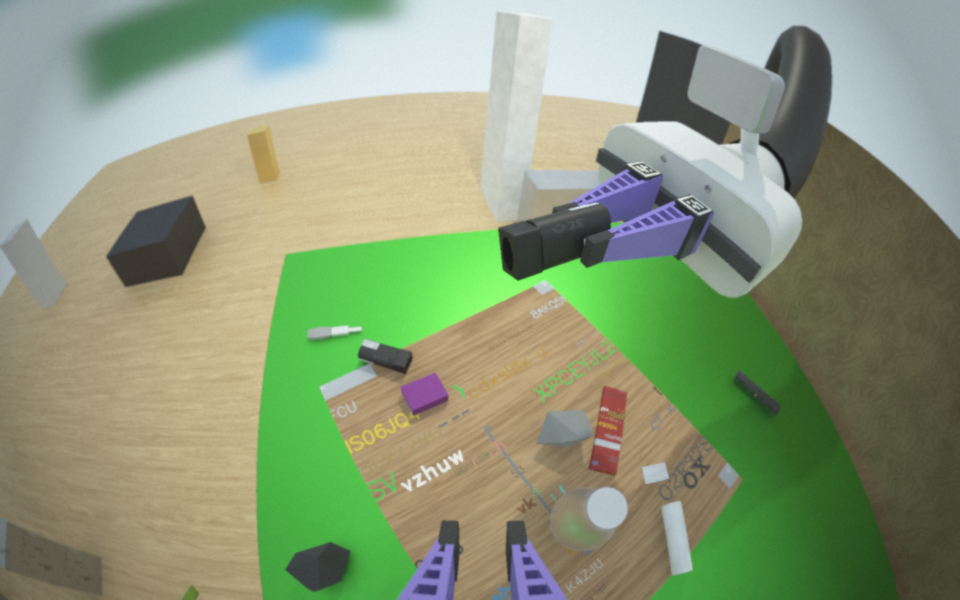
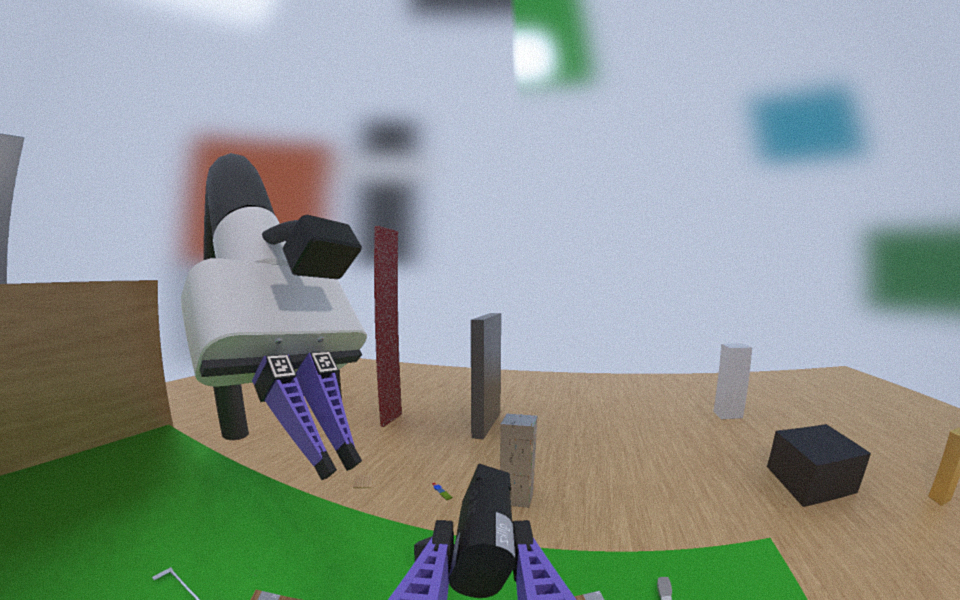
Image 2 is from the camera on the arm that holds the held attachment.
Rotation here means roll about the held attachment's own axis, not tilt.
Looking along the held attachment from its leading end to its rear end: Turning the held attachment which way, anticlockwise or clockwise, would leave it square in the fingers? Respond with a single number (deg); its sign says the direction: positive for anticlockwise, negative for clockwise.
-19.8
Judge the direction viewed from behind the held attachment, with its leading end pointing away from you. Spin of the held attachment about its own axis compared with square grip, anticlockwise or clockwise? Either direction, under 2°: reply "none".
Clockwise
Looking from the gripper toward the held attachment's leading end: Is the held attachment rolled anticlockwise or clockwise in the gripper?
Clockwise
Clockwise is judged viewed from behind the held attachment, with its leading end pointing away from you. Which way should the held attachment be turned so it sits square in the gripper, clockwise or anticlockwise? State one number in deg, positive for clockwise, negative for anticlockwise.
-19.8
